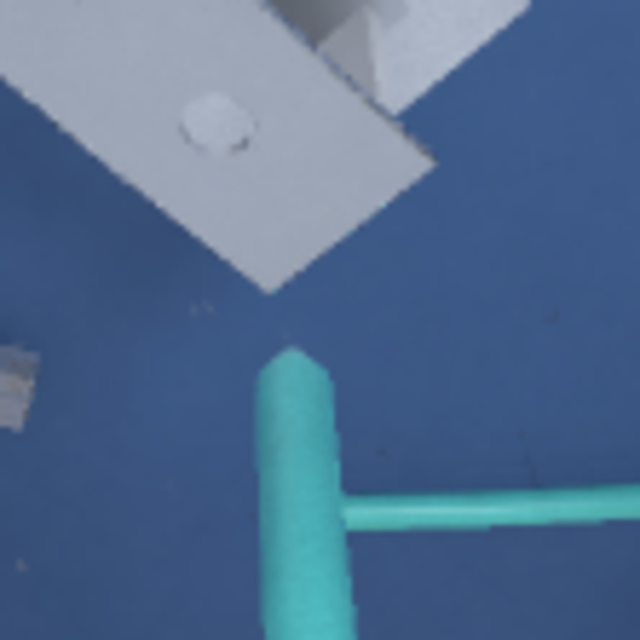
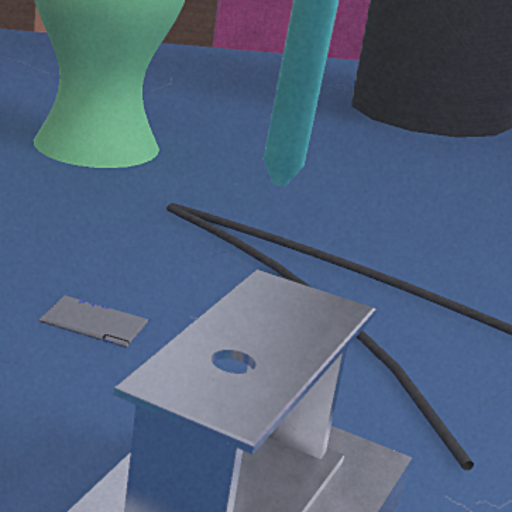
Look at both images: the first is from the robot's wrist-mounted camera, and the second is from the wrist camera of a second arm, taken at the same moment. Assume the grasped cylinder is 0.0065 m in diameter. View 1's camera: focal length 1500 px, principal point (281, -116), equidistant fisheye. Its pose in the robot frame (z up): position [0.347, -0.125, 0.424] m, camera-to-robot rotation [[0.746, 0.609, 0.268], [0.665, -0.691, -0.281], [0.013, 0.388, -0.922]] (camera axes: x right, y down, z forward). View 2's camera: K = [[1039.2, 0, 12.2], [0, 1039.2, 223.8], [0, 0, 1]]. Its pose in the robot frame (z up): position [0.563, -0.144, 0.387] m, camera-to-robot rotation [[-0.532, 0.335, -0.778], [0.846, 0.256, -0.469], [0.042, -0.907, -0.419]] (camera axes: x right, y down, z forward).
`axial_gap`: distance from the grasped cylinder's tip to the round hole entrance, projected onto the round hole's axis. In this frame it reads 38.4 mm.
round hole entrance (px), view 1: (217, 125)
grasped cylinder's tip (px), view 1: (291, 358)
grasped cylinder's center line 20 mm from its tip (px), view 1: (302, 521)
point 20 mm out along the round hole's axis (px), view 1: (213, 234)
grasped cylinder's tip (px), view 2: (279, 183)
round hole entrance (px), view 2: (233, 361)
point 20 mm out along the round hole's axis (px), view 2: (248, 264)
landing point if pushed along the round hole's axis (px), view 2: (246, 383)
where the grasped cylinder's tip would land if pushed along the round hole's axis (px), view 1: (284, 126)

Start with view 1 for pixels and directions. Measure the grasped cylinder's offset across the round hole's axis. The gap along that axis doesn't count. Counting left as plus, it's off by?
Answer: -7.2 mm

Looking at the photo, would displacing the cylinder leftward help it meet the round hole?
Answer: Yes
